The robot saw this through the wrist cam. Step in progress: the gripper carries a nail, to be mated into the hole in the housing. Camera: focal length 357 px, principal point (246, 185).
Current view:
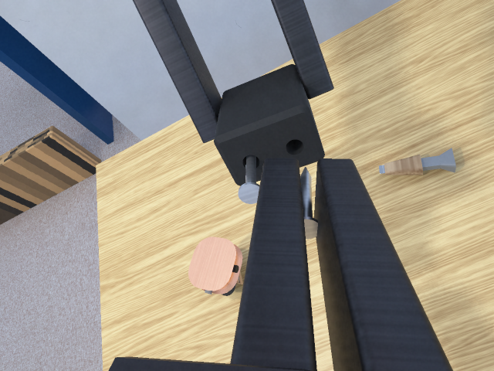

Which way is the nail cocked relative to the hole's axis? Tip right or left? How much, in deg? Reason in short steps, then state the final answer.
Tip at (305, 167)
20 mm back along its center line: (306, 208)
If it were straight, that would be at (313, 204)
The difference has a component of 7.6 px left
At about 3.41 px/mm, that's 7.6 / 3.41 = 2.2 mm
Its rear end leans asin(2.2 / 20) = 6° that way, so its tip points right
Final answer: Right, 6 degrees

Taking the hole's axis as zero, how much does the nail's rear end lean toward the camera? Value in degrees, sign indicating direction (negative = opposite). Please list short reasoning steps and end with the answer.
If it were straight, the nail would be seen about 34° from end-on
It's seen about 37° from end-on
Its rear end leans 37 - 34 = 3° away from the camera, so its tip points toward the camera
Final answer: -3

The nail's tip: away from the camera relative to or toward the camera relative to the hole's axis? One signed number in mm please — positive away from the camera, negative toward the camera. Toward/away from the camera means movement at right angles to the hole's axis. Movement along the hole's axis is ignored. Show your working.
Tip at (305, 167), hole at (294, 147)
Gap along the axis ≈ 8.0 mm
Pushed straight in, it lands at (302, 155)
Its miss has a component of 9.4 px away from the camera
Scale that way ≈ 2.4 px/mm
Offset = 9.4 / 2.4 = 3.9 mm
Final answer: 3.9

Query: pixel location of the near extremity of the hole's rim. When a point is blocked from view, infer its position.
(293, 139)

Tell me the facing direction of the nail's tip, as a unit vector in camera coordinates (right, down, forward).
[0.11, -0.65, 0.76]
